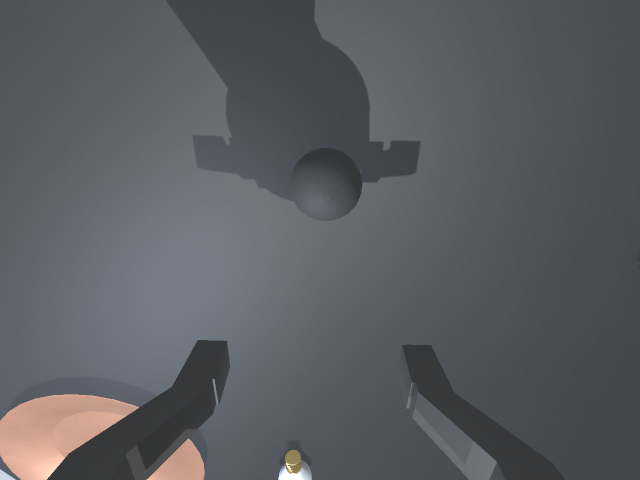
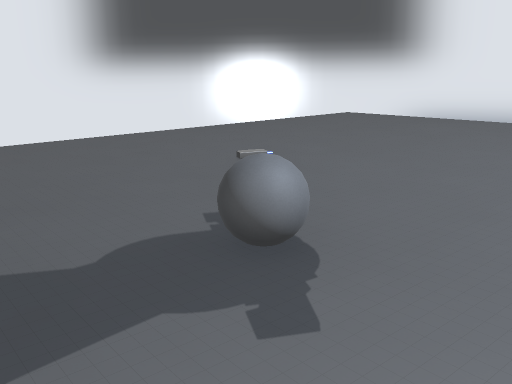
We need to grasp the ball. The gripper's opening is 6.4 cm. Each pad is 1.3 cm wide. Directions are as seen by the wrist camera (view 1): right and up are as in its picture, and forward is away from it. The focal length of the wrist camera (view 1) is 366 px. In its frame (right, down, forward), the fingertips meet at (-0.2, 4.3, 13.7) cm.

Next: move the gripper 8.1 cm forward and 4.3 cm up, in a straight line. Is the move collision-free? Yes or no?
Yes

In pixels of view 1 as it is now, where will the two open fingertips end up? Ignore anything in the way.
(263, 238) and (370, 241)

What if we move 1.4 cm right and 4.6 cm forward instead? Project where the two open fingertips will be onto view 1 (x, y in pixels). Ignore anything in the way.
(279, 325) and (407, 328)

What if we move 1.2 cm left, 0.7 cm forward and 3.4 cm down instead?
(203, 433) and (366, 436)

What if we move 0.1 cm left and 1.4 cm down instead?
(227, 390) and (398, 393)

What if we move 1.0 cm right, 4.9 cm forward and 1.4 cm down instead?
(272, 352) and (398, 355)
